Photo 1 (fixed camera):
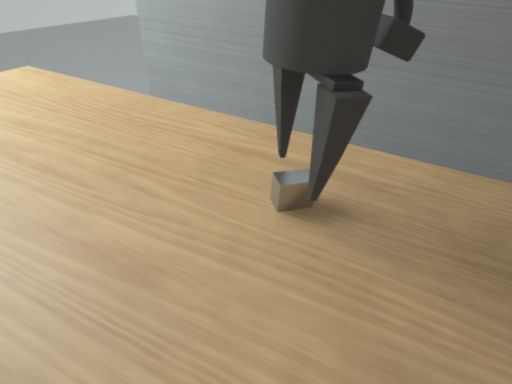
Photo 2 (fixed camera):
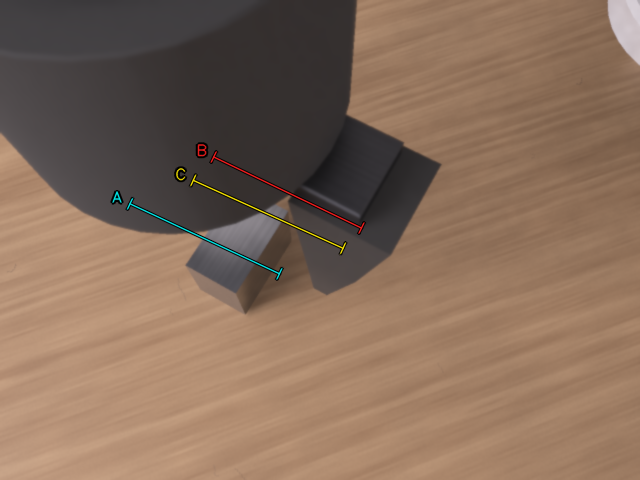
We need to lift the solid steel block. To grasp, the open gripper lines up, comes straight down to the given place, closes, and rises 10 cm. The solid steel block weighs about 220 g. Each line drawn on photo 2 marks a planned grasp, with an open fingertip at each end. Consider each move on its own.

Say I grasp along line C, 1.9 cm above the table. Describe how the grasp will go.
It's held firmly, and lifts cleanly.

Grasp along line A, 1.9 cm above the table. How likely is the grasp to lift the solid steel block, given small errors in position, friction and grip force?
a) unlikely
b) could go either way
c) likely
c
